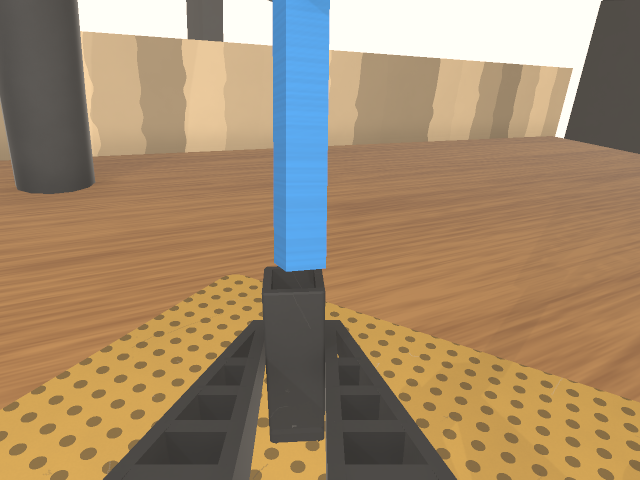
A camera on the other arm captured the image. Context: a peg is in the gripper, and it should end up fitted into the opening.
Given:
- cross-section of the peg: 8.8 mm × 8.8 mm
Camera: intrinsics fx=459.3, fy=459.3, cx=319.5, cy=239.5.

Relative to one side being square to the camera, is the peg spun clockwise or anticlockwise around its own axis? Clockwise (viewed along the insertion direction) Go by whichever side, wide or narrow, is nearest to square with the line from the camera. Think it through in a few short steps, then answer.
Across its tip, its midline runs from [279, 267] to [318, 263]
Square to the camera, that would run from [278, 265] to [319, 265]
So it's rolled about 19° anticlockwise
Final answer: Anticlockwise

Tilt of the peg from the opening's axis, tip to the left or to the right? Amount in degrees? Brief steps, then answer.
Tip at [299, 265]
50 mm back along its center line: [300, 18]
If it were straight, that would be at [294, 6]
The difference has a component of 6.7 px to the right
At about 5.4 px/mm, that's 6.7 / 5.4 = 1.2 mm
Its back end leans asin(1.2 / 50) = 1° that way, so its tip points to the left
Final answer: Left, 1°

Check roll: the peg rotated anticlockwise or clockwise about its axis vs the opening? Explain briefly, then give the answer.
Across its tip, its midline runs from [279, 267] to [318, 263]
Matched to the opening, that would run from [278, 265] to [319, 265]
So it's rolled about 18° anticlockwise
Final answer: Anticlockwise

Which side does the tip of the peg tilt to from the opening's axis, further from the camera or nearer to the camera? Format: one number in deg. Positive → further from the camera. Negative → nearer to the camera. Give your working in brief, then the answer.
If it were straight, the peg would be seen about 64° from end-on
It's seen about 77° from end-on
Its back end leans 77 - 64 = 13° further from the camera, so its tip points nearer to the camera
Final answer: -13

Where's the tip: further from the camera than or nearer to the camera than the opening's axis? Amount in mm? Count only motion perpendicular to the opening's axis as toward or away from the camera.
Nearer, 5.9 mm

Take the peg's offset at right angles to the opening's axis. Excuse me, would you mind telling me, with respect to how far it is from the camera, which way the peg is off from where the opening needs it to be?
Too near the camera
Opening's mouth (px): [293, 278]
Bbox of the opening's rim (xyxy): [270, 268, 316, 289]
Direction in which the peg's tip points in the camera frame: [-0.01, 0.99, 0.17]
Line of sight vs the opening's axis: 62°
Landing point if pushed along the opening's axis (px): [299, 290]
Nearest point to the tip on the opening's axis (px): [292, 254]
